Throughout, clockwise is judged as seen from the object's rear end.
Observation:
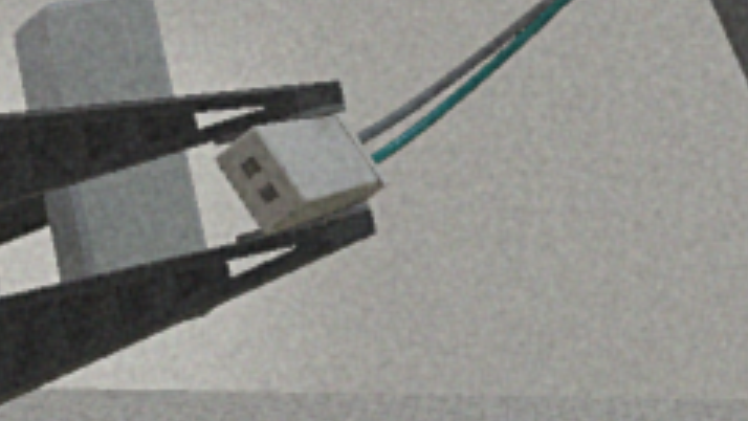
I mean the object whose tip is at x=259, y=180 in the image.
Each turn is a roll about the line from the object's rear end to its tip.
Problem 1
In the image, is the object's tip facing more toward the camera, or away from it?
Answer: Toward
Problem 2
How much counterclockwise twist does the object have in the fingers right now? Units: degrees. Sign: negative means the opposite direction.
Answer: -22
